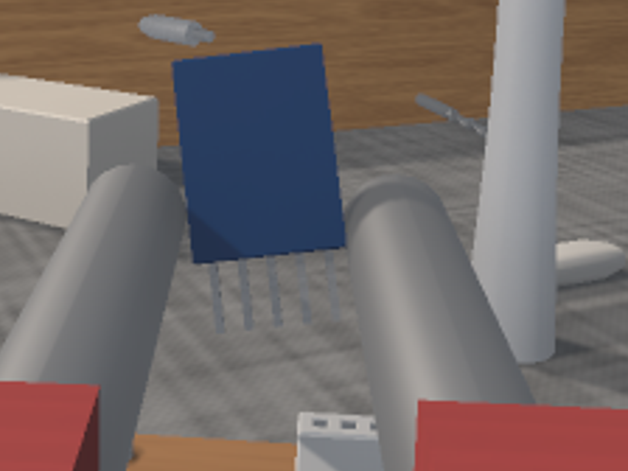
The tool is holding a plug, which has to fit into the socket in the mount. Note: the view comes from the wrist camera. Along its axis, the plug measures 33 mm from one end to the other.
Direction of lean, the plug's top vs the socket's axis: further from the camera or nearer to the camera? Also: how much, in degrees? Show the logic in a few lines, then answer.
If it were straight, the plug would be seen about 66° from end-on
It's seen about 83° from end-on
Its top leans 83 - 66 = 17° further from the camera, so its bottom points nearer to the camera
=> 17 degrees further
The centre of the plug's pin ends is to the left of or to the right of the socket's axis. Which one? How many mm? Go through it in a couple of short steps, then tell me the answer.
Bottom at [278, 326], socket at [378, 426]
Gap along the axis ≈ 12.1 mm
Pushed straight in, it lands at [275, 421]
Its miss has a component of 103.6 px to the left
Scale that way ≈ 8.3 px/mm
Offset = 103.6 / 8.3 = 12.5 mm
=> 12.5 mm left
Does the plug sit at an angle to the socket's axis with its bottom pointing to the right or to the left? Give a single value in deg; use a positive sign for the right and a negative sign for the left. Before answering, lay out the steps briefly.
Bottom at [278, 326]
30 mm back along its center line: [249, 78]
If it were straight, that would be at [287, 81]
The difference has a component of 42.4 px to the left
At about 8.35 px/mm, that's 42.4 / 8.35 = 5.1 mm
Its top leans asin(5.1 / 30) = 10° that way, so its bottom points to the right
=> +10
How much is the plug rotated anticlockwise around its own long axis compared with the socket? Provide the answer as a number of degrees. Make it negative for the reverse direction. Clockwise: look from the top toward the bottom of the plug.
+2
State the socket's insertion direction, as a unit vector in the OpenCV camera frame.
[-0.03, 0.99, 0.15]
